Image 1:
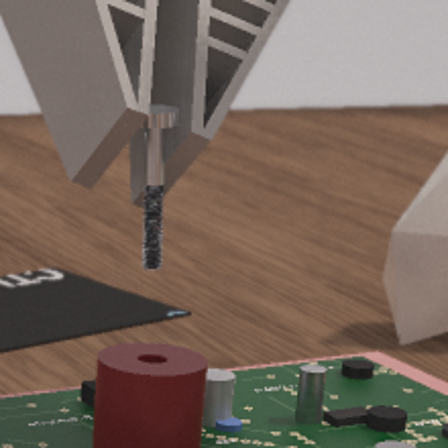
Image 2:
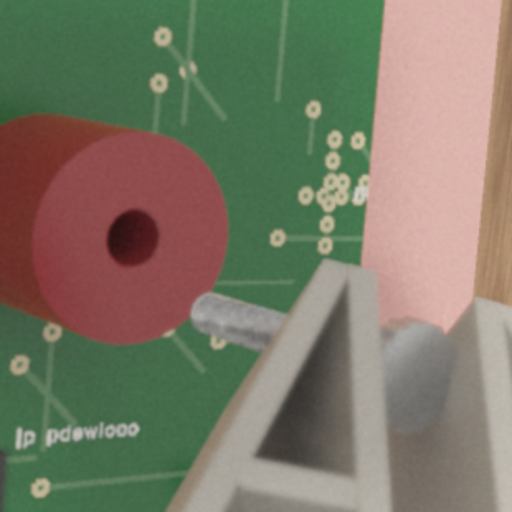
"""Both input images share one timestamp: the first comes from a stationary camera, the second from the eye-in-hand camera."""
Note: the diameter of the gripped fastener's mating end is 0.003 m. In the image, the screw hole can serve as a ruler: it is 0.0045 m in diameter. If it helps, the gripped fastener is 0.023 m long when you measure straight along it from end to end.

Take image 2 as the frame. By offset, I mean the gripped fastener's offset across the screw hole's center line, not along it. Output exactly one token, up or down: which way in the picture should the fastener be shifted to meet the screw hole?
up
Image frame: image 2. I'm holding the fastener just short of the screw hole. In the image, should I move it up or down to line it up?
up
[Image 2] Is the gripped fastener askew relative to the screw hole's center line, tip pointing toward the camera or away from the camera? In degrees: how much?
3 degrees toward
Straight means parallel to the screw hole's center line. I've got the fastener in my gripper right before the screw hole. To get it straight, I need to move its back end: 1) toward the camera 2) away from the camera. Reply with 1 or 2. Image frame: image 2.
1
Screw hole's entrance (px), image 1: (152, 358)
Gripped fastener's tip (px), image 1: (152, 267)
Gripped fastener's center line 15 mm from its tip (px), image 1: (154, 167)
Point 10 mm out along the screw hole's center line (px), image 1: (157, 294)
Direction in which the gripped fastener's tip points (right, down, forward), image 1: [0.00, 0.90, 0.43]
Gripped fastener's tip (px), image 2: (207, 312)
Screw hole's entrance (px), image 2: (134, 238)
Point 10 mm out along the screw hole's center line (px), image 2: (200, 258)
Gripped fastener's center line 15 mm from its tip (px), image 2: (335, 352)
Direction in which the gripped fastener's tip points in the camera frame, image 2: [-0.71, -0.13, 0.69]
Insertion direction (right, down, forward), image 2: [-0.67, -0.13, 0.73]
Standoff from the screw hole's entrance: 13.0 mm
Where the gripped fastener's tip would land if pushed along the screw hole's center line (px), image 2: (120, 283)
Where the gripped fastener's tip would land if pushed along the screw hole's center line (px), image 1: (146, 351)
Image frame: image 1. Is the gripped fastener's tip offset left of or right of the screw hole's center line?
Left
